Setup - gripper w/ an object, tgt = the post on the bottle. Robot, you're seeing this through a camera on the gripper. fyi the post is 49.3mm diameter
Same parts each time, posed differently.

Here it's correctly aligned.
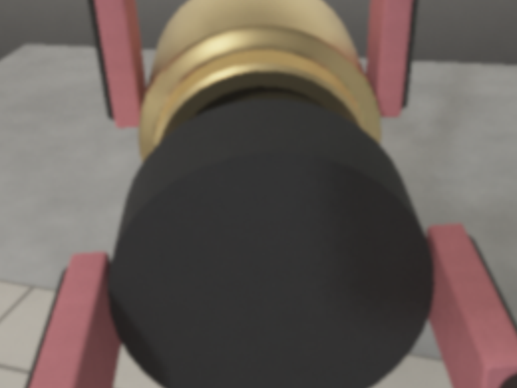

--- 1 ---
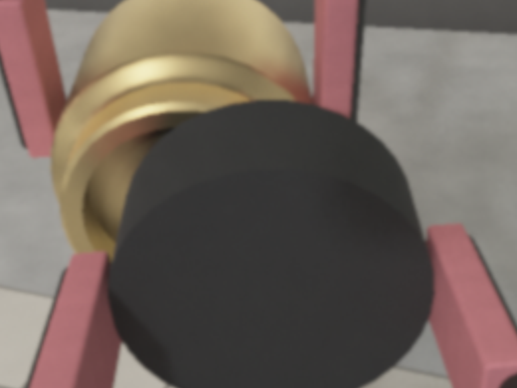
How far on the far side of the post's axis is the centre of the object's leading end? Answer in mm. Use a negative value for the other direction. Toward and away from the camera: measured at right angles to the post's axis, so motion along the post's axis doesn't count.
-1.6
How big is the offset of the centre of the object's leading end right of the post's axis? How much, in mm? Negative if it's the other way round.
16.0
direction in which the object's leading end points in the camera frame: [-0.04, -0.60, 0.80]

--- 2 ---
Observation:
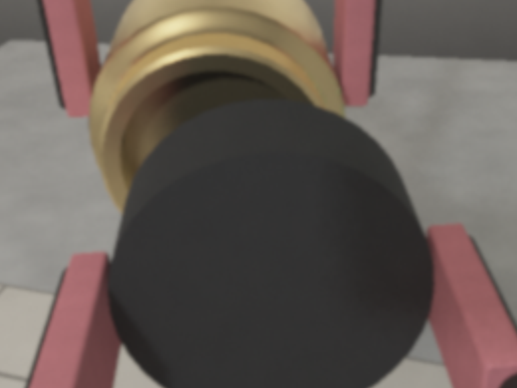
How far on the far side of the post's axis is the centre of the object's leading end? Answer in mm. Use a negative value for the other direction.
5.9
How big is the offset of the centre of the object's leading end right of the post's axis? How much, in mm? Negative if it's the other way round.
9.6
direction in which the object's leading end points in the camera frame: [-0.06, -0.51, 0.86]

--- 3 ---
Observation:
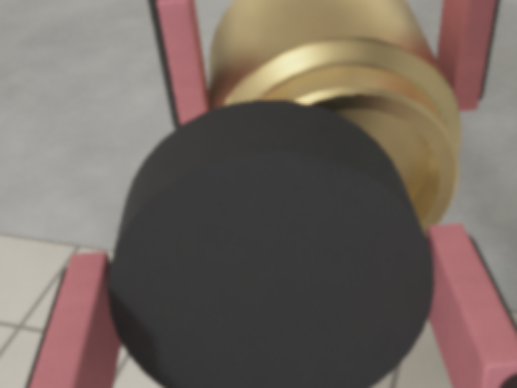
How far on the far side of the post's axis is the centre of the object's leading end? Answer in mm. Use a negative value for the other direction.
-6.3
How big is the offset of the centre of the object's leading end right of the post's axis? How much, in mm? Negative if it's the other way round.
-17.1
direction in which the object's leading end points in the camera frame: [-0.06, -0.51, 0.86]

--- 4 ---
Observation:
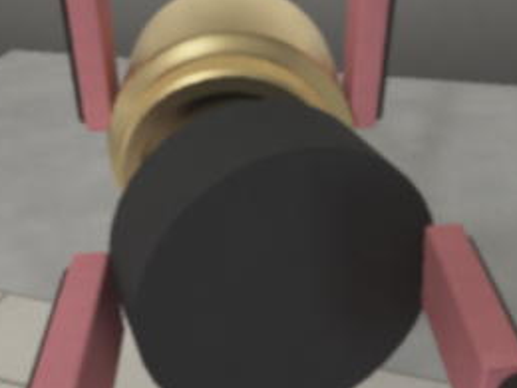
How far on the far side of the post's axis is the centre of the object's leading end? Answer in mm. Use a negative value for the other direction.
0.2
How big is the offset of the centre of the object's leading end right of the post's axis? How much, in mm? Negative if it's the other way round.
3.8
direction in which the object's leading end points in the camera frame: [-0.37, -0.46, 0.80]

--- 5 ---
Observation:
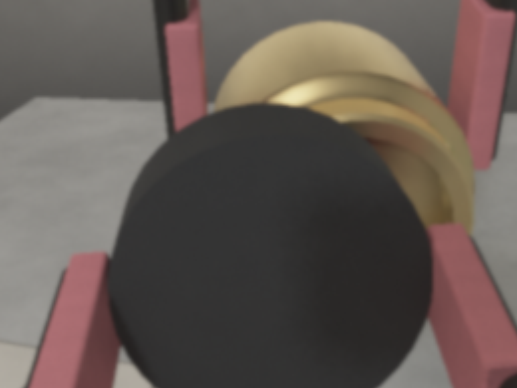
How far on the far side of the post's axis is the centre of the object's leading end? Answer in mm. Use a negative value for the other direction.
-3.7
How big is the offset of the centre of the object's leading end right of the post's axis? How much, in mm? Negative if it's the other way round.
-17.4
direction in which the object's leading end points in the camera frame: [-0.09, -0.37, 0.92]

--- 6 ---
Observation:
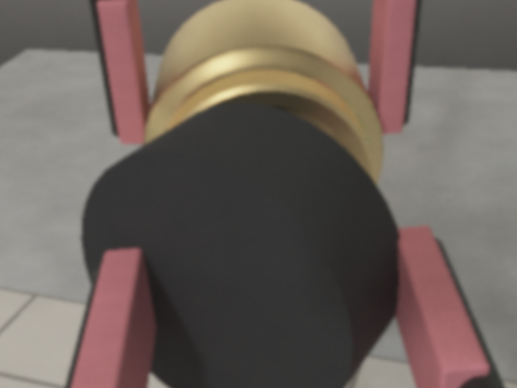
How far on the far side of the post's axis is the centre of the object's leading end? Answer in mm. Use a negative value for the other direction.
-4.2
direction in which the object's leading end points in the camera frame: [0.49, -0.46, 0.74]

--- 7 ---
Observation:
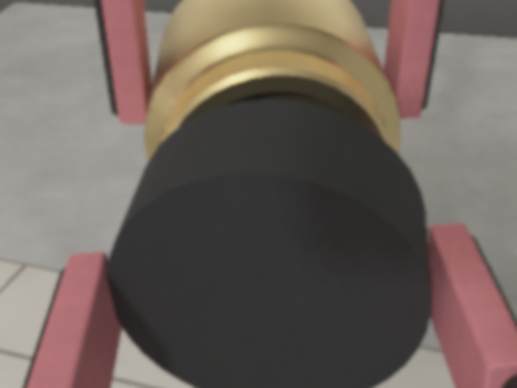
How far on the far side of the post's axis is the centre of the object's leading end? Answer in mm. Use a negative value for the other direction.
0.0
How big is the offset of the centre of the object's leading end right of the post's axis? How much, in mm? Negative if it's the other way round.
-0.3
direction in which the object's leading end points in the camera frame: [0.10, -0.63, 0.77]
